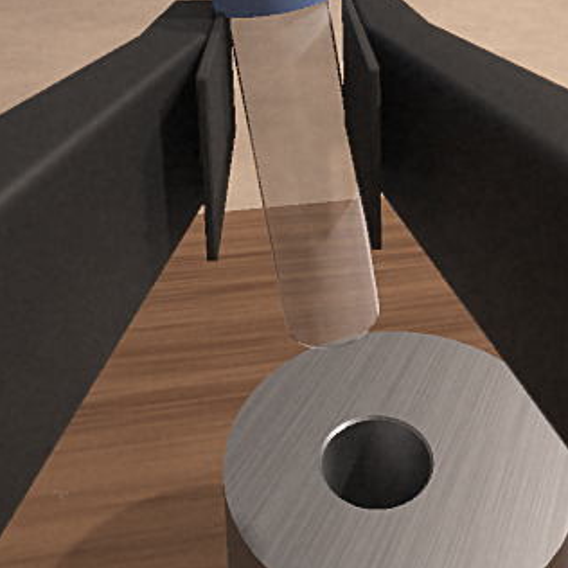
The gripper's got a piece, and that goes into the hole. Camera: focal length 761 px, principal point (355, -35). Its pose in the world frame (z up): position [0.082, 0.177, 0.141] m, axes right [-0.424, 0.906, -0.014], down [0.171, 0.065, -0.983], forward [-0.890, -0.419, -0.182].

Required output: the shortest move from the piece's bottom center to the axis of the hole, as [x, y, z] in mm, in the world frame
[-4.6, 5.0, 0.0]
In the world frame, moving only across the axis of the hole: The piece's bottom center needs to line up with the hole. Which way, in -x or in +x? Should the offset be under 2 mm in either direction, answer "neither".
-x
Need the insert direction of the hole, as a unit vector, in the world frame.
[0.00, 0.00, -1.00]
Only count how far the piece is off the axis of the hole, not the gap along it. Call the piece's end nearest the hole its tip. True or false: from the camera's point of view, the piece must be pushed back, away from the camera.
True
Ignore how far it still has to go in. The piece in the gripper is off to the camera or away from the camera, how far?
To the camera, 2.0 mm.
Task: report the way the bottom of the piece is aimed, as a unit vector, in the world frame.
[-0.06, 0.12, -0.99]
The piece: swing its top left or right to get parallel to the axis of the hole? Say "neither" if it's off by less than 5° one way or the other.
Right
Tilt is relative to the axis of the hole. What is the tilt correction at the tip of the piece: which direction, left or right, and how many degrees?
Left, 8°
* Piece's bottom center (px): (333, 319)
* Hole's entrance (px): (376, 459)
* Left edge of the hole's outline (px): (321, 460)
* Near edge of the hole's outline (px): (378, 507)
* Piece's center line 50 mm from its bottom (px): (278, 10)
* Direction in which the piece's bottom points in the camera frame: [0.15, 0.97, 0.18]
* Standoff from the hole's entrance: 27.0 mm
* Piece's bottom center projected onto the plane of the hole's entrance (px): (336, 469)
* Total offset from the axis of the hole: 6.8 mm
